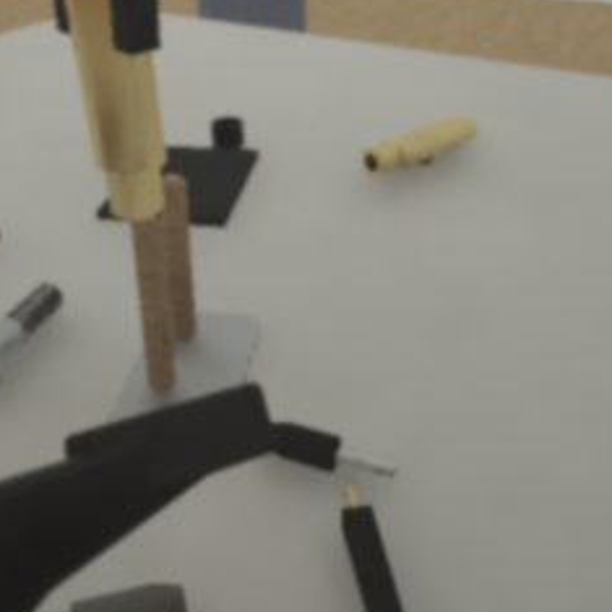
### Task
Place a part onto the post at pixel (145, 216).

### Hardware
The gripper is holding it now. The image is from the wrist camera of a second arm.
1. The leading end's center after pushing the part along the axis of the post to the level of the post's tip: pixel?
[141, 239]
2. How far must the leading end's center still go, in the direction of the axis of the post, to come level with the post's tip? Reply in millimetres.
10 mm
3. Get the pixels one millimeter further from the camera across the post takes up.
1.5
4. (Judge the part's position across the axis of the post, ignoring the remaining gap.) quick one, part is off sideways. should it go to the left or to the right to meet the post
to the right
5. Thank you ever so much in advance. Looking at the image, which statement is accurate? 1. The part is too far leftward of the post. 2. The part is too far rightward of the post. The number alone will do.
1
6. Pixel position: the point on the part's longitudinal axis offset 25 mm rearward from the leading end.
[125, 124]
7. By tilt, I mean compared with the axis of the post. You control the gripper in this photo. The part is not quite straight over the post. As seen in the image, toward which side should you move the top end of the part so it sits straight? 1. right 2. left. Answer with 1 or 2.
1
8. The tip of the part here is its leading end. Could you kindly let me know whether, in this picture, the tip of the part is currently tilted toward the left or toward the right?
The tip is tilted toward the right.
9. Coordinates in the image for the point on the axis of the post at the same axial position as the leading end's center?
[142, 186]
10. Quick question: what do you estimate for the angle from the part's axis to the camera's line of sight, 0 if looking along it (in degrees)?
63
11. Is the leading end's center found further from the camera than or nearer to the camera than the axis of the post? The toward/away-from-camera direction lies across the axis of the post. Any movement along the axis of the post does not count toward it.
nearer
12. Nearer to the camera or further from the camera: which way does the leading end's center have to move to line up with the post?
further
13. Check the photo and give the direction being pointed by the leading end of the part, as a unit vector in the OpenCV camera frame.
[0.09, 0.91, 0.42]
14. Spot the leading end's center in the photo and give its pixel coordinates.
[137, 206]
